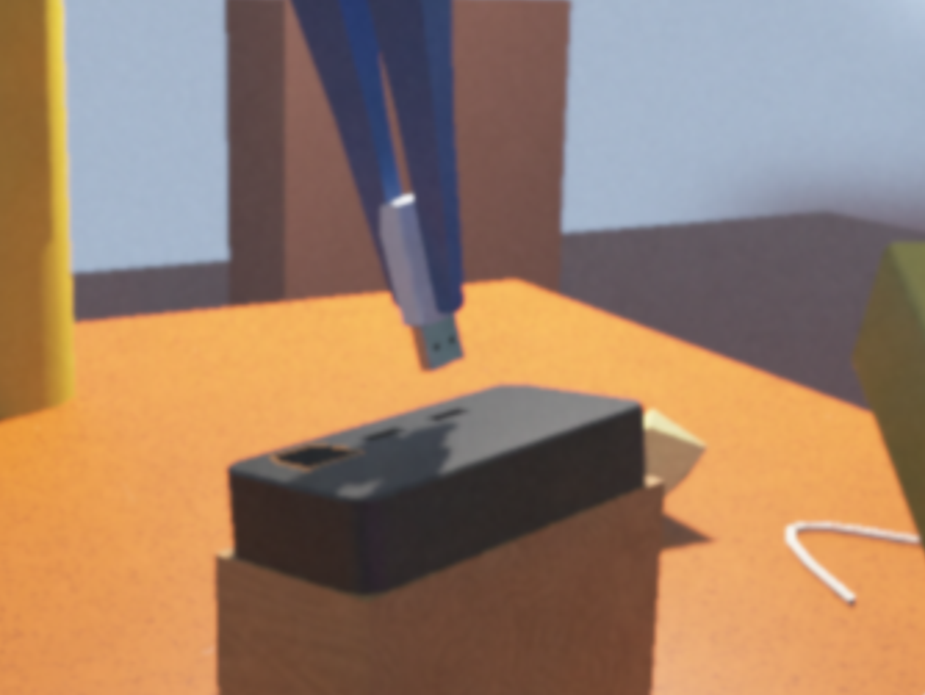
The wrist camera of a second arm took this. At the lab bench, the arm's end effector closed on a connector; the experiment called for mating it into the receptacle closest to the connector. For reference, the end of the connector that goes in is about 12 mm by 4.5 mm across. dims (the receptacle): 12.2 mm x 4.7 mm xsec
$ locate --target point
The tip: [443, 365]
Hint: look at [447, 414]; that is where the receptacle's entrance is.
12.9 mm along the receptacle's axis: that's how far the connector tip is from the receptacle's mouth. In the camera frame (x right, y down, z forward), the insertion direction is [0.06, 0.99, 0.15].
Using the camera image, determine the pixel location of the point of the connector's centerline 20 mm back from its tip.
[425, 288]
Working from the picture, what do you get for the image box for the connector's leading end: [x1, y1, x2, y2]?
[419, 357, 466, 373]
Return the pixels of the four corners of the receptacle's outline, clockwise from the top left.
[423, 418], [457, 408], [471, 410], [437, 420]
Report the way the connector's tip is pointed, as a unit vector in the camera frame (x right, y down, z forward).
[0.23, 0.96, 0.18]
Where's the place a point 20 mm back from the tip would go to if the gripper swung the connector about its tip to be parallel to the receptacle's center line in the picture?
[438, 285]
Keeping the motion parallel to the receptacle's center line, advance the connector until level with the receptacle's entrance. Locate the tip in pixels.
[446, 415]
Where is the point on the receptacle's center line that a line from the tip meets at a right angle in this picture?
[444, 364]
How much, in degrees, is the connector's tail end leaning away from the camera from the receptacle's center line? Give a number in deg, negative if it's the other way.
-2.3
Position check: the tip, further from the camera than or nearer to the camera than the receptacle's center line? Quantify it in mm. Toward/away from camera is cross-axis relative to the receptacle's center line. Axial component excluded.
Can't tell exactly from this view: probably between 5.0 mm nearer and 8.0 mm further. A closer look or another angle would help.
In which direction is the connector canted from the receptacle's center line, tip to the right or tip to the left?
Right
